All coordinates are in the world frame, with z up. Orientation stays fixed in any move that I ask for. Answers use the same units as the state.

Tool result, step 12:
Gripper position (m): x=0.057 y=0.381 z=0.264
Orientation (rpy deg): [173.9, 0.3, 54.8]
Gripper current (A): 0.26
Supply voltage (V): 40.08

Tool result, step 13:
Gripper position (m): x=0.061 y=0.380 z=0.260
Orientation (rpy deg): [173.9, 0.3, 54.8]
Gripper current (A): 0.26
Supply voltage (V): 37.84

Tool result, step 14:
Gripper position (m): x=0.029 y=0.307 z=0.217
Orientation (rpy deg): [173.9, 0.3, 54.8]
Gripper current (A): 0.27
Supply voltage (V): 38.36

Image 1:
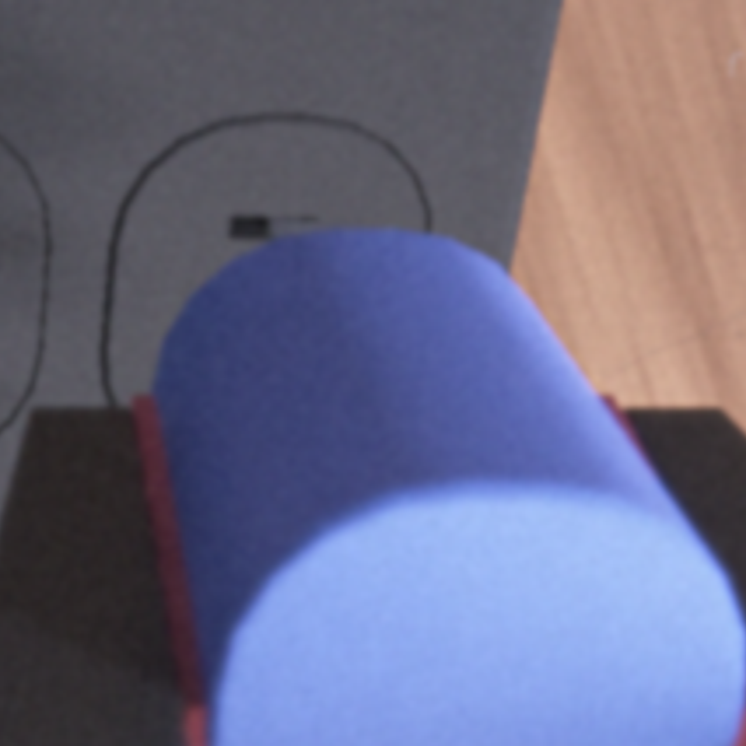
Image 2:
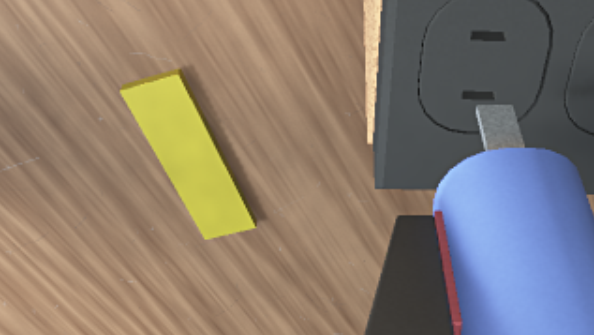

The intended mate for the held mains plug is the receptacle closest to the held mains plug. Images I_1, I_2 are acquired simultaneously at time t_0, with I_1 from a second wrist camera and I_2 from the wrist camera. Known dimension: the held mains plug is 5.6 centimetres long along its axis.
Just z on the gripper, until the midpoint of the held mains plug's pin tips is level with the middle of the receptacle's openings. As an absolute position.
x=0.029 y=0.307 z=0.202

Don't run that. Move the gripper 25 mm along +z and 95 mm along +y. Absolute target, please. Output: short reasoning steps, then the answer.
Now at x=0.029 y=0.307 z=0.217
Move by x=0.000 y=0.095 z=0.025
x: 0.029 + 0.000 = 0.029
y: 0.307 + 0.095 = 0.402
z: 0.217 + 0.025 = 0.242
So: x=0.029 y=0.402 z=0.242

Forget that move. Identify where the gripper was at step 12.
x=0.057 y=0.381 z=0.264
